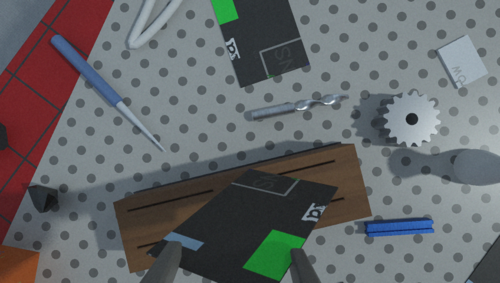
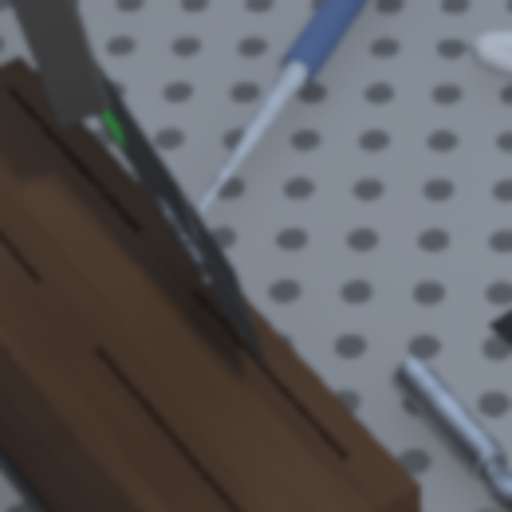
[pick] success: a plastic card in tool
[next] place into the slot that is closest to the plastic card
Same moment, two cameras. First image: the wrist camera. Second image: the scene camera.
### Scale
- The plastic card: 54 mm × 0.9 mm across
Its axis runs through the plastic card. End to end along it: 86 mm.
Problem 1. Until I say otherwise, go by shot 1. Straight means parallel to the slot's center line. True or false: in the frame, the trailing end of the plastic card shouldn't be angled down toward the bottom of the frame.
True
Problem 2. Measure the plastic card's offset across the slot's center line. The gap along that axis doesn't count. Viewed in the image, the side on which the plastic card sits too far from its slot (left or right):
Left
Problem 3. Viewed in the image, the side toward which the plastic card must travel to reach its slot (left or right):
Right
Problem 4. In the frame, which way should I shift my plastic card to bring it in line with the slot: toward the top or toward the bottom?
top
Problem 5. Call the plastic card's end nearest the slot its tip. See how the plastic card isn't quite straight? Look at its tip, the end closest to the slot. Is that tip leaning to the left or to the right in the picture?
Right
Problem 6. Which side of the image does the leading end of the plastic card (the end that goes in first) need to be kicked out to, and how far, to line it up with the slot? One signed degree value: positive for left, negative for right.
27°
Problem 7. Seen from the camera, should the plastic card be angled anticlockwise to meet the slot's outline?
Yes
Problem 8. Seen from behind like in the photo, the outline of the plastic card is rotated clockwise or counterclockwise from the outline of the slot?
clockwise
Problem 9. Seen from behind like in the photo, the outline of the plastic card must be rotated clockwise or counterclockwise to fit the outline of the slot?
counterclockwise
